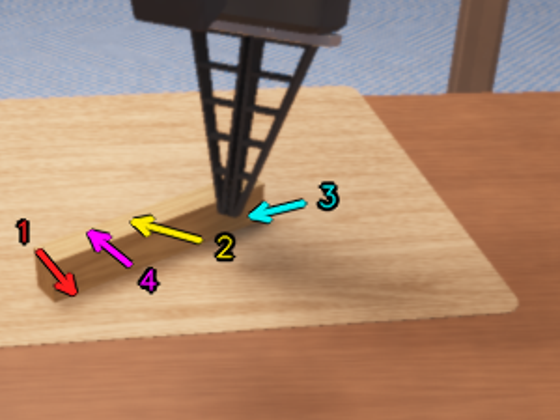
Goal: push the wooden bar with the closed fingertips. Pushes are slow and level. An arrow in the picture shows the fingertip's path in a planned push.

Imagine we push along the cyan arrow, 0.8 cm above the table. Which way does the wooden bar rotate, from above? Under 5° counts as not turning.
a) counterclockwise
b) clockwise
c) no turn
c
